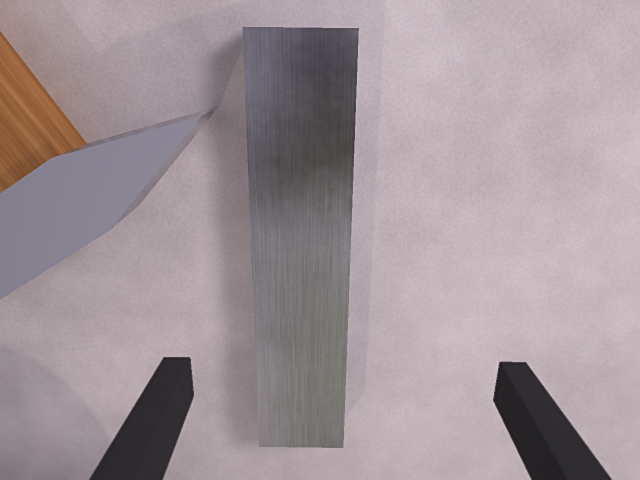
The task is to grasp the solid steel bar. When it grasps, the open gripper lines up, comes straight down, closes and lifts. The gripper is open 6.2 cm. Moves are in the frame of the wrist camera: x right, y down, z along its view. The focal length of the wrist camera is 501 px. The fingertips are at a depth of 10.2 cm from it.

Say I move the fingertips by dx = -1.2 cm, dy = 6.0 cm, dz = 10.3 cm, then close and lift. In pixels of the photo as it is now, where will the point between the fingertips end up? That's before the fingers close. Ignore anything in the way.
[303, 456]

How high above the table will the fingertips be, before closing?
0.8 cm

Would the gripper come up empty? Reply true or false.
true
